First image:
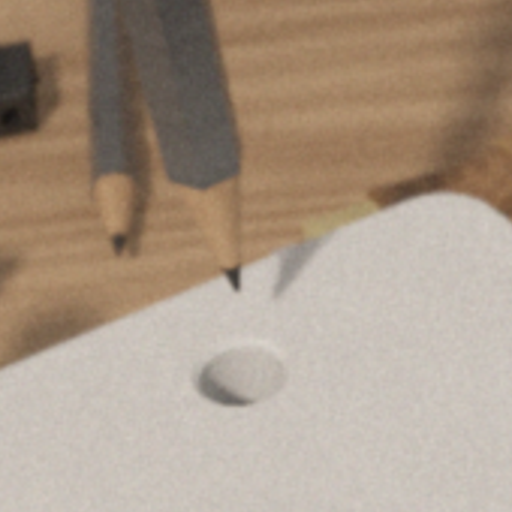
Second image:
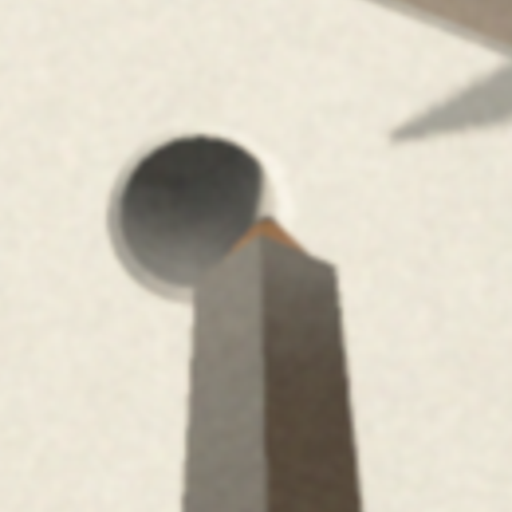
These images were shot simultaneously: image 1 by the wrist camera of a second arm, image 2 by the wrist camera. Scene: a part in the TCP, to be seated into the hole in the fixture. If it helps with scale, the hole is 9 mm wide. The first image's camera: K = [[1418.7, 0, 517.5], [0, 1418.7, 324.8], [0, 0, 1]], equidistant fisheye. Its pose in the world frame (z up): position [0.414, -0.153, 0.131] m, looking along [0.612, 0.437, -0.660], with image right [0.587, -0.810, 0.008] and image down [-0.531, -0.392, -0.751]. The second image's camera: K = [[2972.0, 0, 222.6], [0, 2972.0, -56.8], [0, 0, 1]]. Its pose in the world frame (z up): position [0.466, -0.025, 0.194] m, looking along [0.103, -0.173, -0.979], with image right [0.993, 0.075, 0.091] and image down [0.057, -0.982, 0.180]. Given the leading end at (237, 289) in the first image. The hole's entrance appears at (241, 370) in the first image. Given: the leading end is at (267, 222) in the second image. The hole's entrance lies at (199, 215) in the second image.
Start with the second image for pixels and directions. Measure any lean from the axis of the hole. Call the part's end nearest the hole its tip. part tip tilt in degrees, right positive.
5
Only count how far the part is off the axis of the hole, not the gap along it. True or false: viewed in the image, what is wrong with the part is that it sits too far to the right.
True
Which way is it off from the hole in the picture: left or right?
Right
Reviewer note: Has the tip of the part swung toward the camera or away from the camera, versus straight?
The tip has swung 2° away from the camera.
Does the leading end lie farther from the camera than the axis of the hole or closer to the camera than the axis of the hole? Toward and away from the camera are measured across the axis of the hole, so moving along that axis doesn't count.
Closer
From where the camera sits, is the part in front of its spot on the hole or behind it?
in front
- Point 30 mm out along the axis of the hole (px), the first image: (202, 124)
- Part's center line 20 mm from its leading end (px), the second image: (271, 335)
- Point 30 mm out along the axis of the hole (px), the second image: (254, 389)
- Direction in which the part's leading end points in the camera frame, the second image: [0.01, -0.17, 0.98]
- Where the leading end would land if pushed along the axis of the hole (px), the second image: (252, 184)
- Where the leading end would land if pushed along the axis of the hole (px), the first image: (246, 348)
